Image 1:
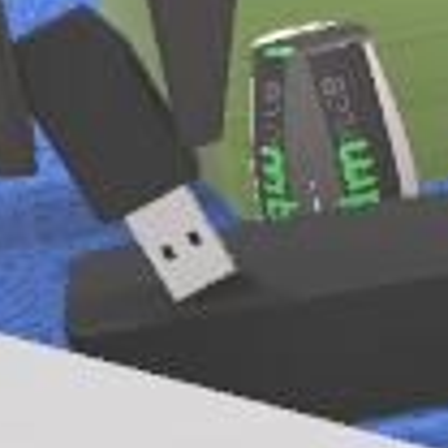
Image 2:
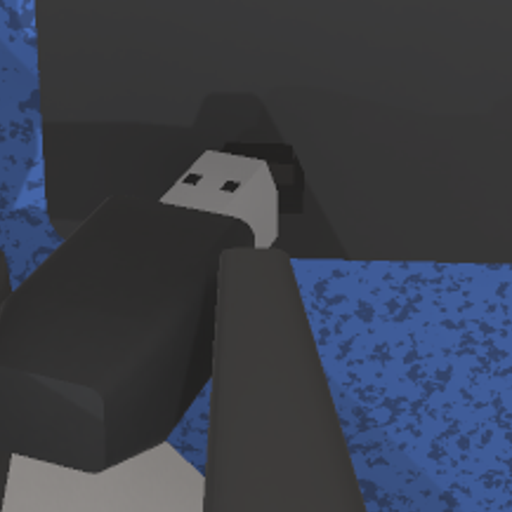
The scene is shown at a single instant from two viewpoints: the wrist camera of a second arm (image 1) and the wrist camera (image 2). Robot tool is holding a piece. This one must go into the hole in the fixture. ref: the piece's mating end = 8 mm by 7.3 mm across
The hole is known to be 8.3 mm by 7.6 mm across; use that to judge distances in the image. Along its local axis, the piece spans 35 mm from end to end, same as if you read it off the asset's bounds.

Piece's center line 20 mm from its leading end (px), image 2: [138, 306]
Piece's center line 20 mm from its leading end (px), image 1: [117, 136]

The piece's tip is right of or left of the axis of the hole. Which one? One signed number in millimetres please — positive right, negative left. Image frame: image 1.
-1.8

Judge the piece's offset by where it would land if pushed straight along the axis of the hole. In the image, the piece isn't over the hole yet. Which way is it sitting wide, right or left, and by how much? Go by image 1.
Left, 1.8 mm
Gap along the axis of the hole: 1.5 mm
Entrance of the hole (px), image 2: [257, 178]
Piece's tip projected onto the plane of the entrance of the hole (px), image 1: [208, 291]
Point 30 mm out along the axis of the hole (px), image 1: [172, 48]
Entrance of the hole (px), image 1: [223, 287]
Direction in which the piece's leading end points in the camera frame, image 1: [0.44, 0.82, 0.37]
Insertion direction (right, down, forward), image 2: [0.00, -0.42, 0.91]
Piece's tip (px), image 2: [236, 190]
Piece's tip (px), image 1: [206, 280]

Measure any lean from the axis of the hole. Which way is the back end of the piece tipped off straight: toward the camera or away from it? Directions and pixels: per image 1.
The back end is tipped away from the camera.

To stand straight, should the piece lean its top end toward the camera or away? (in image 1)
toward
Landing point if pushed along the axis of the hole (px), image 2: [237, 181]
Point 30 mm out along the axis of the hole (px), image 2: [239, 420]

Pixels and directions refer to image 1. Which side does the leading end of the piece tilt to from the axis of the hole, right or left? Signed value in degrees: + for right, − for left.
19

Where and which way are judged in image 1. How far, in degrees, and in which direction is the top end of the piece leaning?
19° to the left

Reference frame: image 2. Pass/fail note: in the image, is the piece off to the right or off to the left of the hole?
Off to the left

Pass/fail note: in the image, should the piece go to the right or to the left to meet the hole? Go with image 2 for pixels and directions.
To the right
